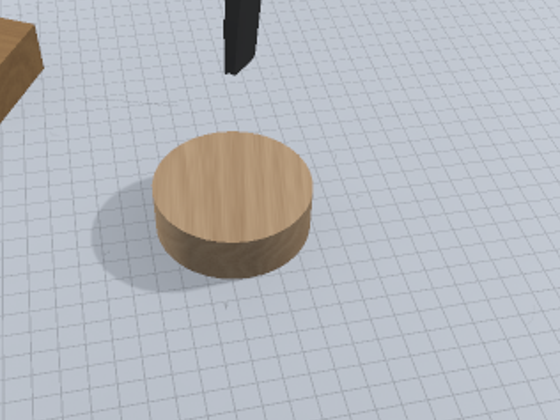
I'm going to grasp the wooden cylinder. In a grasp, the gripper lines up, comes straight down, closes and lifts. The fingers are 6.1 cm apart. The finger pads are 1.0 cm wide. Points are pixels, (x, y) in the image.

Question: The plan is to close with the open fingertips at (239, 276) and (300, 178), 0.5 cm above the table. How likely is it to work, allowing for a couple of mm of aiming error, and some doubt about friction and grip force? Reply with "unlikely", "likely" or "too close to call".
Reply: too close to call
